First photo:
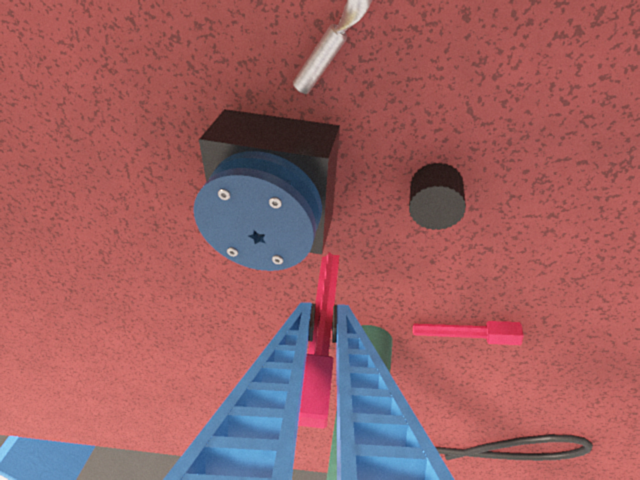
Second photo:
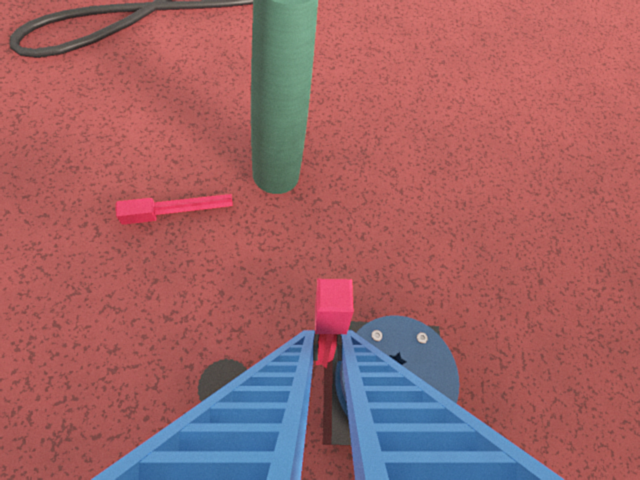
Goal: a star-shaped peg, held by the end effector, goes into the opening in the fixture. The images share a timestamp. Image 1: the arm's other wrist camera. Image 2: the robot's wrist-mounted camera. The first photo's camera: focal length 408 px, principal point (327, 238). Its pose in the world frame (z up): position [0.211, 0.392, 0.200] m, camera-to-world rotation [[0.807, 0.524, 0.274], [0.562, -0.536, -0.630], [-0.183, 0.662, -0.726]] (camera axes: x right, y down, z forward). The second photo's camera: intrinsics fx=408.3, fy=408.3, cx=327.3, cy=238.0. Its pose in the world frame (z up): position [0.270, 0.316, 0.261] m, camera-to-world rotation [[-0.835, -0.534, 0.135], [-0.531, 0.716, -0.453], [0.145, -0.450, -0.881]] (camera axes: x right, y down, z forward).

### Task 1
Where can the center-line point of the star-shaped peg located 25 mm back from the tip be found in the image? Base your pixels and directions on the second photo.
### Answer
(326, 342)
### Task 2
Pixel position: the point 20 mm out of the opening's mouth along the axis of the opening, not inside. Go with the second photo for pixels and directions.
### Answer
(410, 353)
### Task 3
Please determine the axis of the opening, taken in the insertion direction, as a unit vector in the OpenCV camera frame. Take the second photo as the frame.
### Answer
[-0.15, 0.45, 0.88]
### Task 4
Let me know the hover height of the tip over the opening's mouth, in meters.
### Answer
0.0066
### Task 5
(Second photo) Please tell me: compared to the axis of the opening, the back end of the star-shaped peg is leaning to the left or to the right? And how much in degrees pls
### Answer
5° left
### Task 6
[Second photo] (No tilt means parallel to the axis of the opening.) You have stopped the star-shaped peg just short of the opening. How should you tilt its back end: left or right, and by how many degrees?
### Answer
Right, 5°
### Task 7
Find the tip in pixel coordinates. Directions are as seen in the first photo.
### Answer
(331, 257)
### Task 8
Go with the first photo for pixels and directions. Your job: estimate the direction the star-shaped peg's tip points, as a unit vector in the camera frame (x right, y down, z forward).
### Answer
[0.10, -0.74, 0.67]
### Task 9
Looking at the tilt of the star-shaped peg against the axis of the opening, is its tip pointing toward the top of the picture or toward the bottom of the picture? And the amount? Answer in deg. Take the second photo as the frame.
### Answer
5° down
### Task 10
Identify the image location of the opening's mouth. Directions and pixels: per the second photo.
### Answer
(397, 361)
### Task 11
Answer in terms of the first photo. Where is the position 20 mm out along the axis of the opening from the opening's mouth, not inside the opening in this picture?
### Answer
(243, 267)
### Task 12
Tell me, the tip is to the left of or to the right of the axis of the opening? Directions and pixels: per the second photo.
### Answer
left
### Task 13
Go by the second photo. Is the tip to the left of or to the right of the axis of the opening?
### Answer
left
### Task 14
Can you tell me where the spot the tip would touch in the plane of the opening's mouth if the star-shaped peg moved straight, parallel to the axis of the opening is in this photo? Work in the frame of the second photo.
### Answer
(321, 362)
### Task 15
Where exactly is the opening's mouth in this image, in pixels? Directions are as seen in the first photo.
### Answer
(257, 237)
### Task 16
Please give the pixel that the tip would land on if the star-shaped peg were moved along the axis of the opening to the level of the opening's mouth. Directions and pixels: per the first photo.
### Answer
(334, 247)
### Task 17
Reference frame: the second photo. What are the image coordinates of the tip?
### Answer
(323, 359)
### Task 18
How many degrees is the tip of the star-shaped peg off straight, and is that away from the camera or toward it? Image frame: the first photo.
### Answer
4°, toward the camera
